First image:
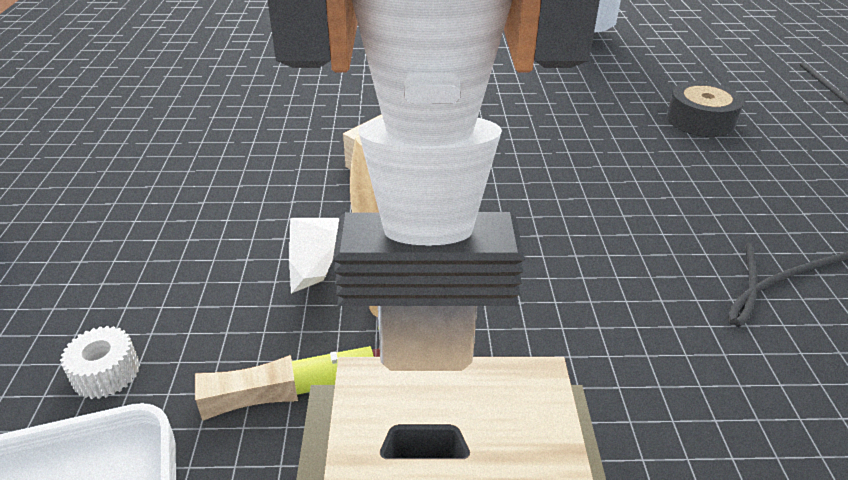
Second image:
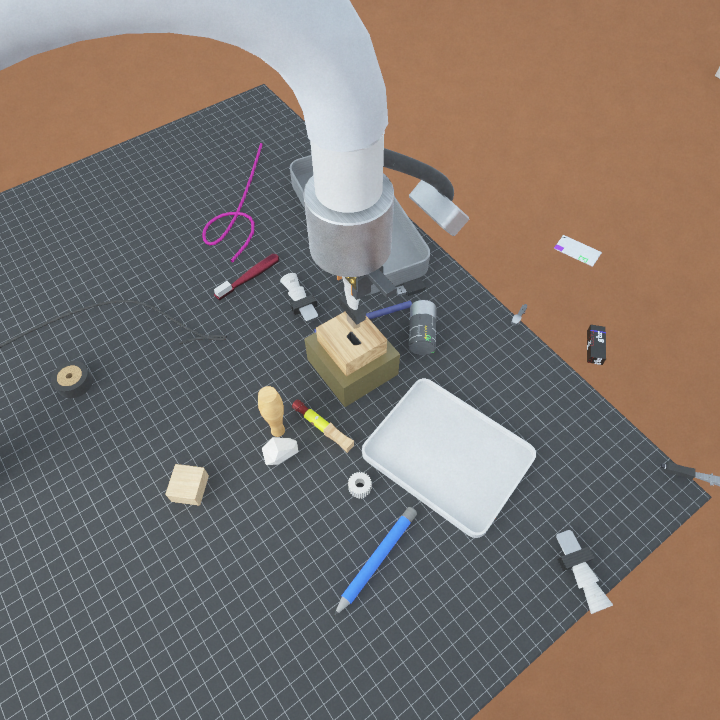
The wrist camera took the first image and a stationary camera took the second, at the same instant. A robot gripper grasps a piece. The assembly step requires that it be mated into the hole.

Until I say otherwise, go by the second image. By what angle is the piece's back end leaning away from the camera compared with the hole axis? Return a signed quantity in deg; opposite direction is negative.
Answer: 0
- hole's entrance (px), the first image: (424, 441)
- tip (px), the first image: (426, 359)
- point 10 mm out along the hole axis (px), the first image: (425, 415)
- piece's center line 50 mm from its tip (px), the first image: (429, 148)
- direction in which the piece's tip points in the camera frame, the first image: [0.00, 0.78, 0.62]
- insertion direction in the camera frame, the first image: [0.00, 0.78, 0.62]
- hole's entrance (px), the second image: (353, 339)
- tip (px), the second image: (352, 324)
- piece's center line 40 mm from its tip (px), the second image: (352, 300)
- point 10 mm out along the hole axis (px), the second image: (353, 334)
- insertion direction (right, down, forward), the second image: [0.00, 0.53, 0.85]
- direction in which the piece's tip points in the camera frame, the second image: [0.00, 0.52, 0.85]
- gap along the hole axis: 0.029 m
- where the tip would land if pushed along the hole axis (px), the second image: (353, 339)
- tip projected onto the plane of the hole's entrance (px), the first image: (424, 441)
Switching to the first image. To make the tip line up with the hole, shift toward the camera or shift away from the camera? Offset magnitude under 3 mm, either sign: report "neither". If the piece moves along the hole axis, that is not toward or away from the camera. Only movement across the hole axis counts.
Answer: neither
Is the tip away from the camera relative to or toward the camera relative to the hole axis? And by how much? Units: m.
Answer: 0.000 m
